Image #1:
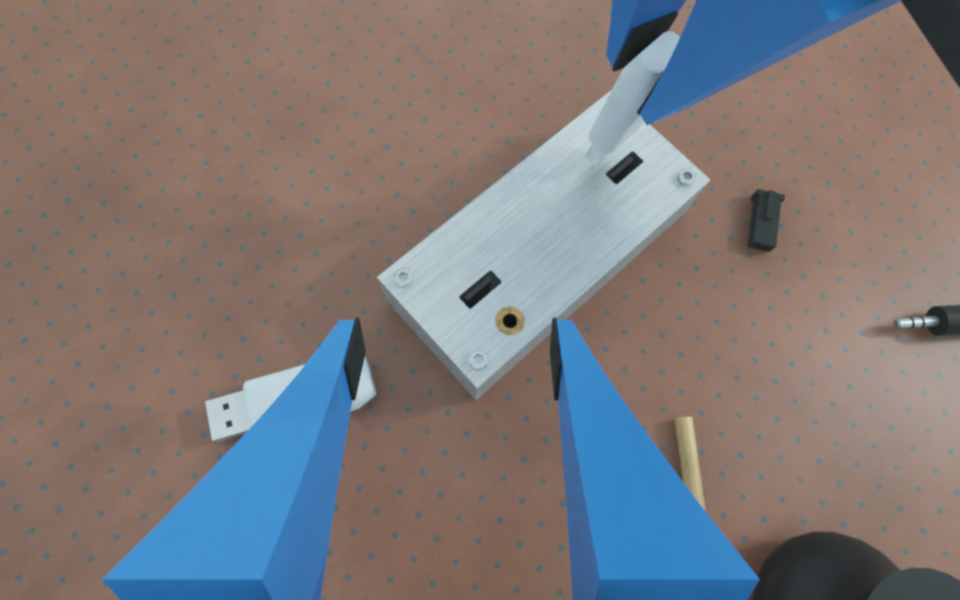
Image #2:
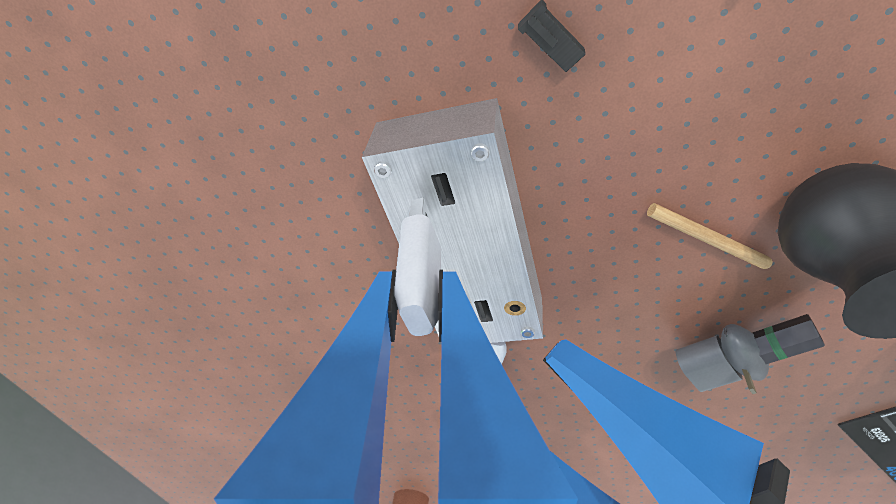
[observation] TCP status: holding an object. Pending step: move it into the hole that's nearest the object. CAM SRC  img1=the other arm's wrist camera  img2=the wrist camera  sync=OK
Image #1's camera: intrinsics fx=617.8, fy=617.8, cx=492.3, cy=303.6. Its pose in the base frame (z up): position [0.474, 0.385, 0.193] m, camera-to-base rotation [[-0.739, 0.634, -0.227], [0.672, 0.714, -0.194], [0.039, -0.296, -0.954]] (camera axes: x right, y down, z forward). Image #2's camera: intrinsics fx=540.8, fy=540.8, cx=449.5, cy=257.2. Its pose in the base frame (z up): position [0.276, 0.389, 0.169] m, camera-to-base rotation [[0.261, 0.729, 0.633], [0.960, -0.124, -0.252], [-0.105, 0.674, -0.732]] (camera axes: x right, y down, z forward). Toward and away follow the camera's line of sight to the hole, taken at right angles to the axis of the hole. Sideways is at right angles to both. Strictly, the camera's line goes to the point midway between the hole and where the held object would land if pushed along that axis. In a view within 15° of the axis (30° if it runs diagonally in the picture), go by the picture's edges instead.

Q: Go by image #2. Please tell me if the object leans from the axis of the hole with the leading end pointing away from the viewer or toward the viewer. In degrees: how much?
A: Away, 2.9°
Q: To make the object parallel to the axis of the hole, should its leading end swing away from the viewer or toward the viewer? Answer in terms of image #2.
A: Toward
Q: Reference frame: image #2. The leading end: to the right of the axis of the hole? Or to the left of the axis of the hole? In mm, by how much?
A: Left, 5 mm
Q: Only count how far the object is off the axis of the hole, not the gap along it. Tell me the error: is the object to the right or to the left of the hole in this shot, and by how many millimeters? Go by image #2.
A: To the left, 5 millimeters
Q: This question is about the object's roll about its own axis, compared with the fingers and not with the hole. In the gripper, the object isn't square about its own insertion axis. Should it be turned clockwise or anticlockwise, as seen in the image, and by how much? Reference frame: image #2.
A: clockwise, 17.5°
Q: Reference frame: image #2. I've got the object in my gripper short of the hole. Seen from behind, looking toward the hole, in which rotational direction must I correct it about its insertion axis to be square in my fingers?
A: Clockwise
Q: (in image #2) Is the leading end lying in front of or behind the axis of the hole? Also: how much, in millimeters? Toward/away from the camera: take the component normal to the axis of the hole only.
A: Behind, 7 mm
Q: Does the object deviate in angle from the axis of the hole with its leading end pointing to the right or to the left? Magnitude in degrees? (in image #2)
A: Left, 5.6°
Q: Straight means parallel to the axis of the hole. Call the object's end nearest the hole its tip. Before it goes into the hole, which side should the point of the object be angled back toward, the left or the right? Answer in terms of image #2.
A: It should be angled back toward the right.
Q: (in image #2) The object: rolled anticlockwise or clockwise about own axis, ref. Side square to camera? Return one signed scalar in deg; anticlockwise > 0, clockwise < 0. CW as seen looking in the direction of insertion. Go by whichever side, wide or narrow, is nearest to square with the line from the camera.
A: +22.3
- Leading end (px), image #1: [602, 149]
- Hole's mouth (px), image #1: [624, 167]
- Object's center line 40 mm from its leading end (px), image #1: [650, 73]
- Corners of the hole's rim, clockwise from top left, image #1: [604, 173], [632, 150], [644, 161], [616, 185]
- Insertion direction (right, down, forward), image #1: [-0.04, 0.30, 0.95]
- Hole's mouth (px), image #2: [443, 189]
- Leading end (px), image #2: [423, 212]
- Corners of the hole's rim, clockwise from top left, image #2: [430, 175], [445, 172], [455, 203], [441, 206]
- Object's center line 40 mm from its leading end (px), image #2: [417, 298]
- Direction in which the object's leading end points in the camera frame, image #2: [0.00, -0.65, 0.76]
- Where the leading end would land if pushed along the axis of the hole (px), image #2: [425, 202]
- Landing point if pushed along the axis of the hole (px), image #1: [598, 158]
